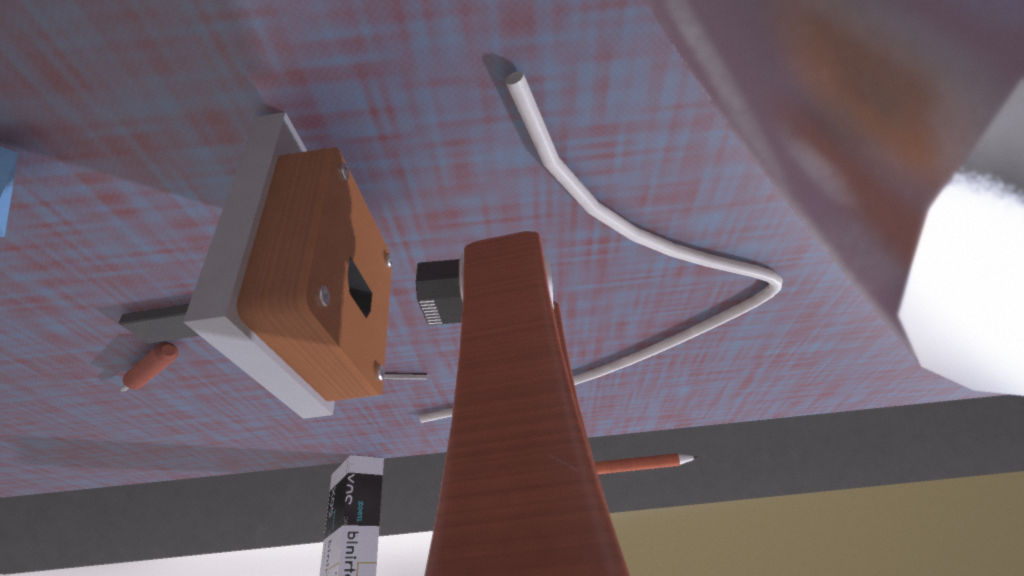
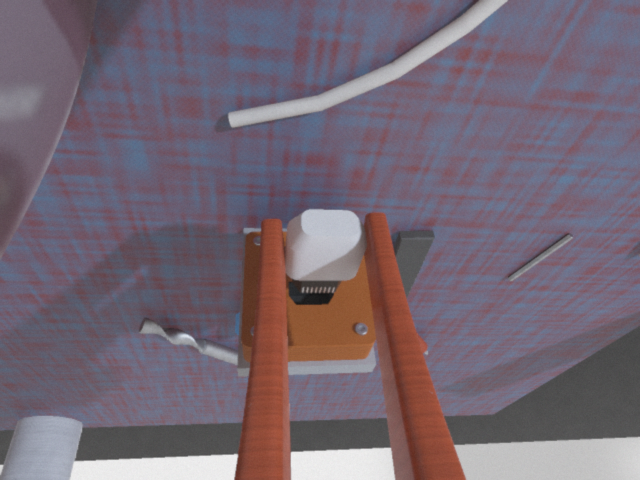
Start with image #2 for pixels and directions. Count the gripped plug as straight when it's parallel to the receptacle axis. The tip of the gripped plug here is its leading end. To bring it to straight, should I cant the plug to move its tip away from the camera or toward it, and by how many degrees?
Tip toward the camera, 2.1°
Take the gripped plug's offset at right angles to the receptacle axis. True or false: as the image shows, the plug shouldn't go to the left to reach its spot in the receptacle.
False
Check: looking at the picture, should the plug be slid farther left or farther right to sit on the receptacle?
Farther left
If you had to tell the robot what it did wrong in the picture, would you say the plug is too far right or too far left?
I'd say it's too far right.
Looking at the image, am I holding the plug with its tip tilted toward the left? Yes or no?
Yes
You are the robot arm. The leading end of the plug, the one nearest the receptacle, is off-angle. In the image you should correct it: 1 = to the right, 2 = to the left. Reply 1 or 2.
1
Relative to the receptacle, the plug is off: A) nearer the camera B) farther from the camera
A
